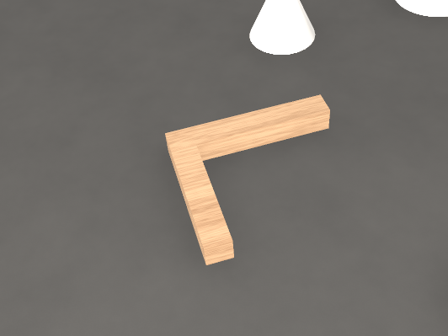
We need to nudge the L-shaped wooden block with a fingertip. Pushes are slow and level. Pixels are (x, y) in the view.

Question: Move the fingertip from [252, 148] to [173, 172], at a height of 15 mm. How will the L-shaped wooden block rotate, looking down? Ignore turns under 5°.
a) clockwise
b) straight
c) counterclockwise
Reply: b
